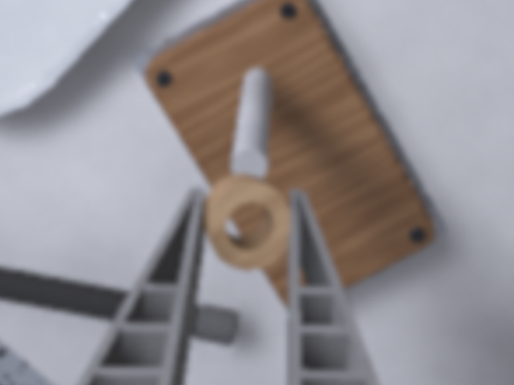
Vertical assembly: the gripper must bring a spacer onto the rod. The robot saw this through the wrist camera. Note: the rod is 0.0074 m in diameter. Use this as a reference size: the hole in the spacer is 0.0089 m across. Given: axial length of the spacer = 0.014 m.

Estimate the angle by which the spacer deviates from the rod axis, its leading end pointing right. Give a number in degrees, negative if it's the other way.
-7.7

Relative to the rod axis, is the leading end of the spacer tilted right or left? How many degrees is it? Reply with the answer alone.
7.7° left

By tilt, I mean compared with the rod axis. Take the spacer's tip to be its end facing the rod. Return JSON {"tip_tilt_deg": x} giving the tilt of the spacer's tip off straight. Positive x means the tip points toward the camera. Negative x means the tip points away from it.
{"tip_tilt_deg": -17.7}

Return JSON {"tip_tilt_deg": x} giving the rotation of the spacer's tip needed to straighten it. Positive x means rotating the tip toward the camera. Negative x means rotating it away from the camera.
{"tip_tilt_deg": 17.7}

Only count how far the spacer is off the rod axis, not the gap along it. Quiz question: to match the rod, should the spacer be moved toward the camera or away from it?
Toward it

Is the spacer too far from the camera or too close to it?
Too far from the camera, by 6.6 mm.
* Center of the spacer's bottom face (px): (241, 213)
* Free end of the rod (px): (249, 165)
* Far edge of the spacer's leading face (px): (239, 254)
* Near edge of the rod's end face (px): (251, 149)
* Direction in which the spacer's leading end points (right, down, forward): [-0.19, 0.09, 0.98]
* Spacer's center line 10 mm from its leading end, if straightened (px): (239, 238)
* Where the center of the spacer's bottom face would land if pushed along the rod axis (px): (243, 194)
